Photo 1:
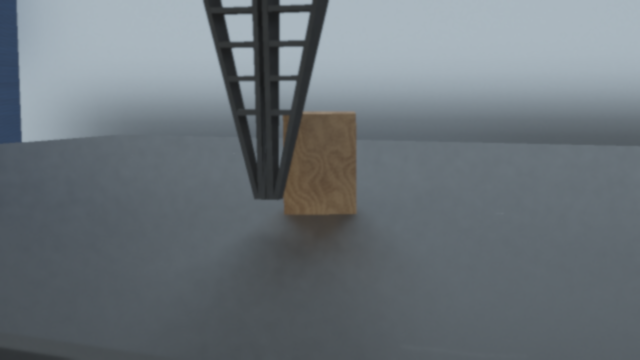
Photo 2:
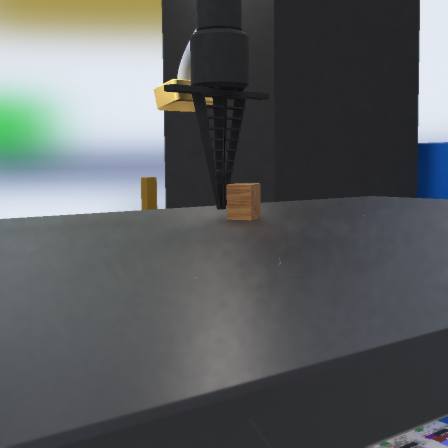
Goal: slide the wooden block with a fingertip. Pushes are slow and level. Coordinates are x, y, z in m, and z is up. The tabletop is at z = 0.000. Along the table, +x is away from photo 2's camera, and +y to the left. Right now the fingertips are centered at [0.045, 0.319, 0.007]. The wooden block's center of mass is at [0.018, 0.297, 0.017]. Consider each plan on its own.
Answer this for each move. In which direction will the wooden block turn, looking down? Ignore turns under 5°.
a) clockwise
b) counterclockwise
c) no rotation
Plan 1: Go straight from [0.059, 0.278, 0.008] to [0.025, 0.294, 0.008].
c
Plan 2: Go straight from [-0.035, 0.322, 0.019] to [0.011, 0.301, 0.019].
c
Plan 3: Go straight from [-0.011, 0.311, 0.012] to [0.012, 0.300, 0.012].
c
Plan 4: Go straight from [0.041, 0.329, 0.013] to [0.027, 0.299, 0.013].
a
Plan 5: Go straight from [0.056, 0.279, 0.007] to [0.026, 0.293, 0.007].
c
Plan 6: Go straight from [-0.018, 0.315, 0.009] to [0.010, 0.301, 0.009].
c
